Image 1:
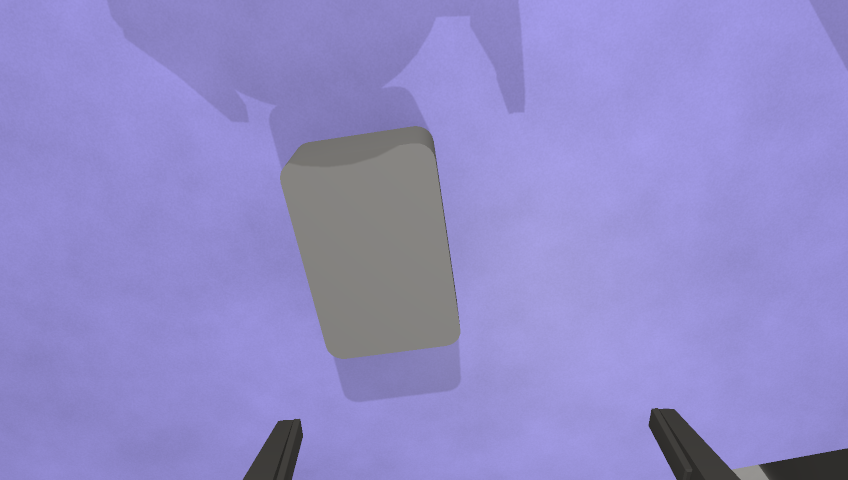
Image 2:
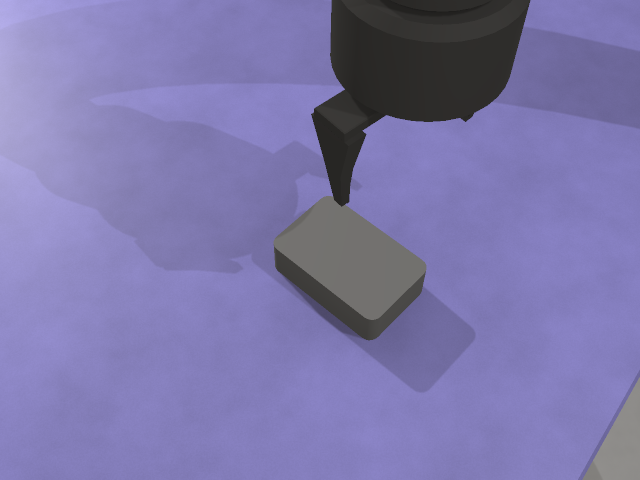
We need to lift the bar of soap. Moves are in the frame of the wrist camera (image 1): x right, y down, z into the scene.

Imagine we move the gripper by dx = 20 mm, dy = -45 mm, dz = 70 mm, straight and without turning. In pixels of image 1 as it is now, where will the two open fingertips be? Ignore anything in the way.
[397, 239] and [623, 232]

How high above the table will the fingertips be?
11 mm

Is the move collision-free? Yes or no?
No

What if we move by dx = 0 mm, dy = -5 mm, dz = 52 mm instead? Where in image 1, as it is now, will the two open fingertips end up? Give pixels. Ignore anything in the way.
[336, 358] and [584, 351]

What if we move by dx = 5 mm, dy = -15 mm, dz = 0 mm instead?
[320, 362] and [668, 351]

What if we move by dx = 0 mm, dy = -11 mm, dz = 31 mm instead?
[325, 353] and [605, 345]
